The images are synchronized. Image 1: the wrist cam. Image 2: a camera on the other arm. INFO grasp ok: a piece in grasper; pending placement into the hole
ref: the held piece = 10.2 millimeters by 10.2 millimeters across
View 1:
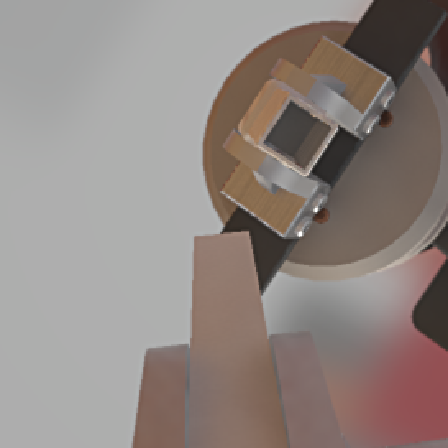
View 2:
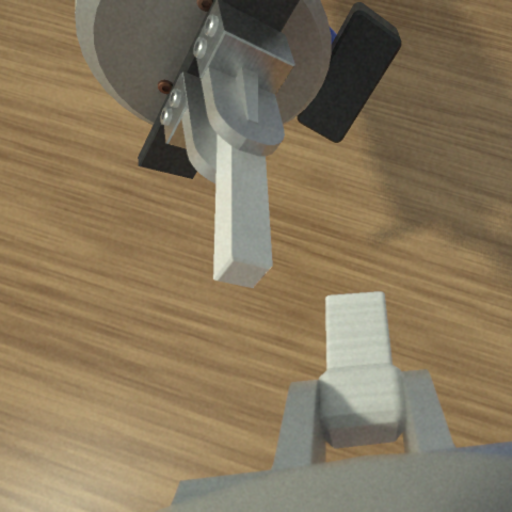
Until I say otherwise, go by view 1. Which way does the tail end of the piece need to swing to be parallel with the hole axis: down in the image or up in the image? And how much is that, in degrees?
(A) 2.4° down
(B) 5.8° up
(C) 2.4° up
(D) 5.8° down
B

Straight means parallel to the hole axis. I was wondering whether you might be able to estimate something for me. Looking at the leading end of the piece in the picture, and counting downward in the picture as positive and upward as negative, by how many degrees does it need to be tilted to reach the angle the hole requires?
+5.8°
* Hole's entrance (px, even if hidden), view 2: (356, 307)
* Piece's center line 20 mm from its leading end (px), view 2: (242, 214)
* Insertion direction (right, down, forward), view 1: [-0.18, -0.16, 0.97]
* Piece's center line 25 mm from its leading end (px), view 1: (228, 321)
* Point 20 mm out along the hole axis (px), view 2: (351, 241)
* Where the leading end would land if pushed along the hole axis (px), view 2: (237, 321)
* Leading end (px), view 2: (243, 274)

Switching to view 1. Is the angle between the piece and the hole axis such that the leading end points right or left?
Right

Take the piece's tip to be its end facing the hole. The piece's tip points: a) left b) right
b

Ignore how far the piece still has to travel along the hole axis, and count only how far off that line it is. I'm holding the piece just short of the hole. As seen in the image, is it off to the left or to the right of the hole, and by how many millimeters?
To the left, 16 mm
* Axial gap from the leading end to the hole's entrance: 13 mm
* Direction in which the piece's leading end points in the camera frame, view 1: [-0.15, -0.26, 0.95]
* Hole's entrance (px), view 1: (297, 135)

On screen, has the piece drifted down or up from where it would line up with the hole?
Down

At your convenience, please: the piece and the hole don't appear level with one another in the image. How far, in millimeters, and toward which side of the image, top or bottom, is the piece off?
Toward the bottom, 21 mm
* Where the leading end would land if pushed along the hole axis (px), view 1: (219, 239)
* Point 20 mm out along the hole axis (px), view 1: (316, 149)
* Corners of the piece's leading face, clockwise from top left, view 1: (197, 237), (245, 233), (248, 277), (201, 281)
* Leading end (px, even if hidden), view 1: (223, 257)
